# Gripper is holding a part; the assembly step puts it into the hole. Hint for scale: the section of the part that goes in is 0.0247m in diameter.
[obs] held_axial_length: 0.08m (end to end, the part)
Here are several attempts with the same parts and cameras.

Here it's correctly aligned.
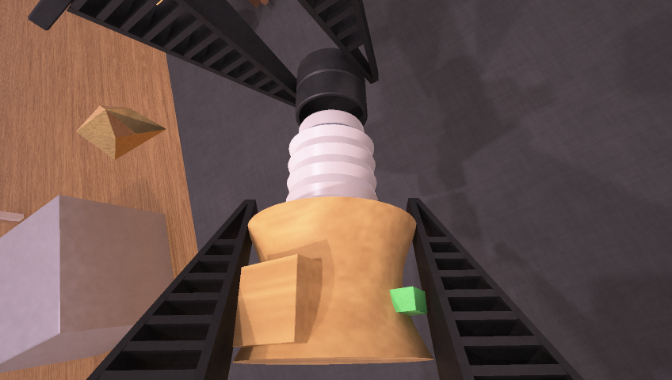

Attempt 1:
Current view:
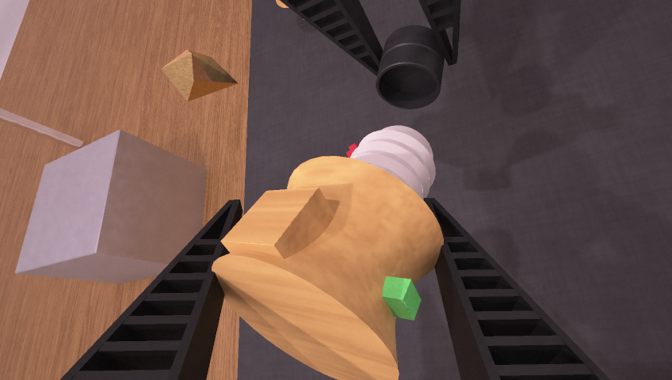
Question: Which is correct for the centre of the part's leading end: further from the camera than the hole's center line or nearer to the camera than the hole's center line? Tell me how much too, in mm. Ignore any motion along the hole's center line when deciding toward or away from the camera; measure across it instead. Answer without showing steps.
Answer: 0.3 mm further

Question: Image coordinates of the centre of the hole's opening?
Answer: (407, 88)

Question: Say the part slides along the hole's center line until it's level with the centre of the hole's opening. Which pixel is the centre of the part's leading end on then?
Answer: (413, 89)

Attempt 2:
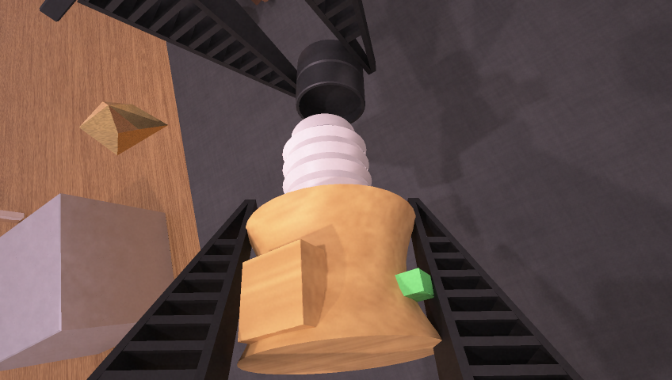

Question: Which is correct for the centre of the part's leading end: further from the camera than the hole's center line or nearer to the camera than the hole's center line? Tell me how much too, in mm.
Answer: 1.4 mm further

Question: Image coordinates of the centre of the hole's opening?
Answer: (330, 107)

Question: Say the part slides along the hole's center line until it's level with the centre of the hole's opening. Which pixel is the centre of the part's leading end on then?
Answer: (323, 109)

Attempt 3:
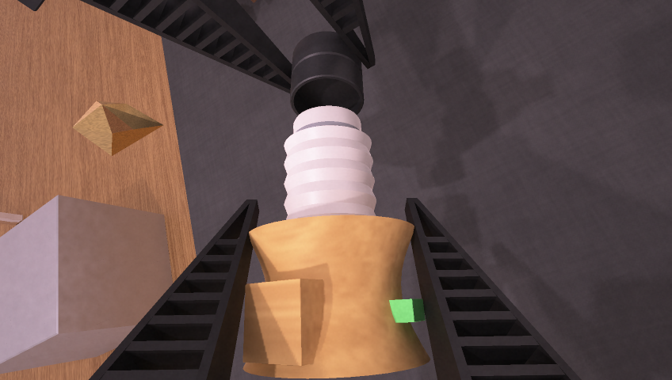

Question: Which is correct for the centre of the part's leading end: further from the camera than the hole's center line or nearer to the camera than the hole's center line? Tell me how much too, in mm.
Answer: 0.1 mm nearer

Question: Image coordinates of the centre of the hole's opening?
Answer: (327, 103)

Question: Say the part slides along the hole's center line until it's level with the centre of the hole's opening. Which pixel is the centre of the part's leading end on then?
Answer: (327, 103)

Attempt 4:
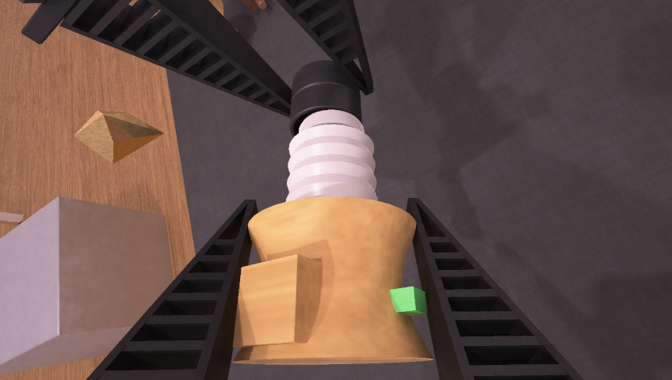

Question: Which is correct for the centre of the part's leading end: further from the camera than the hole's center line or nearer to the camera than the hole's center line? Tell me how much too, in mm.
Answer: 2.1 mm nearer

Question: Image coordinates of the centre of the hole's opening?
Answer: (326, 130)

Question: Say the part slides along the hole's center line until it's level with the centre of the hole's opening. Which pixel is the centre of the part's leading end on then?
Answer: (331, 127)

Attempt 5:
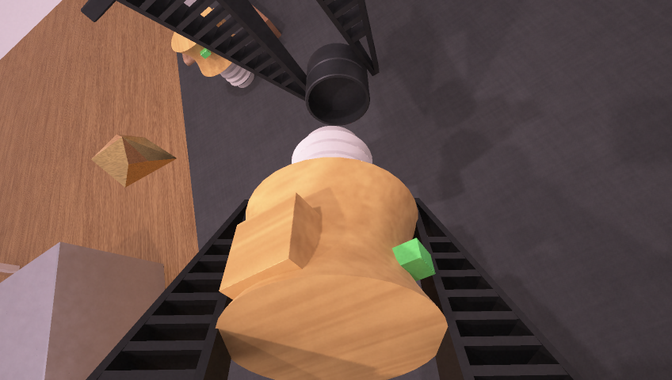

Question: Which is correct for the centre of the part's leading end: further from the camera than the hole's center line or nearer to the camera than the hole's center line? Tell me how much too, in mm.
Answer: 5.9 mm further

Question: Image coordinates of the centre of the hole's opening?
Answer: (337, 102)

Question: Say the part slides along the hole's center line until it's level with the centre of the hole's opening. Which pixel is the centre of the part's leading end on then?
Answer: (331, 112)

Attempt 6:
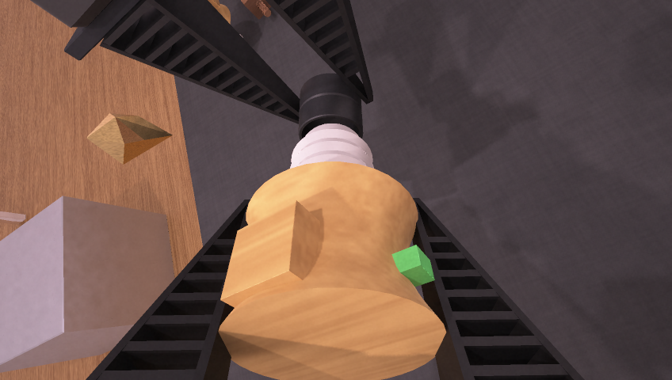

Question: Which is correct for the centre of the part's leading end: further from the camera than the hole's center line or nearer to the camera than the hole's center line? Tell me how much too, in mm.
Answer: 6.4 mm nearer

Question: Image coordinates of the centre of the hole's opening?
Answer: (330, 135)

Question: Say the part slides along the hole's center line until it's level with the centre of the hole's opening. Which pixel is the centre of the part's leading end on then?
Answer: (331, 126)

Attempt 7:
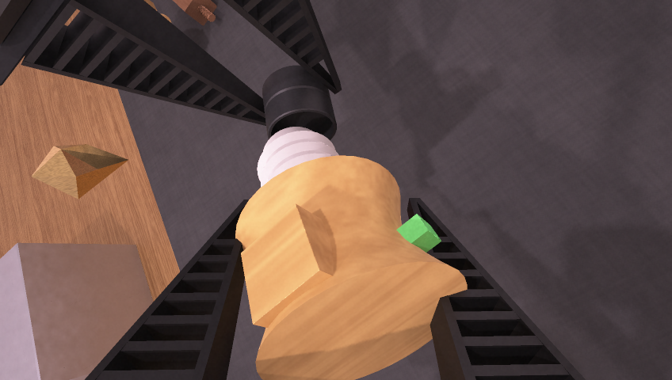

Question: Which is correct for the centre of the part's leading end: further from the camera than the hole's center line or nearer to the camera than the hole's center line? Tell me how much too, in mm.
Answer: 3.8 mm further

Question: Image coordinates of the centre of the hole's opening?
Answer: (302, 132)

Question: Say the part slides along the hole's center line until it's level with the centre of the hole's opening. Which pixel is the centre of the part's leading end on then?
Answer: (290, 140)
